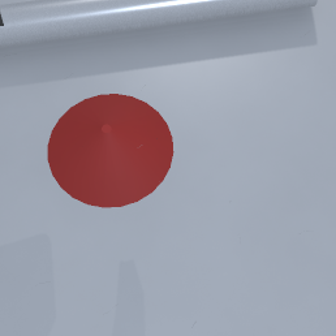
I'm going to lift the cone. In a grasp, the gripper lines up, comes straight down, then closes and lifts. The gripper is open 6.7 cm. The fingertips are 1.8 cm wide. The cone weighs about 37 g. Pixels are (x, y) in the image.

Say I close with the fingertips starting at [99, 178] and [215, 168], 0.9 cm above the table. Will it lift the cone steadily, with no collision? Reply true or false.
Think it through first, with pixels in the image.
Way in: a finger hits the cone at [96, 159].
Answer: false
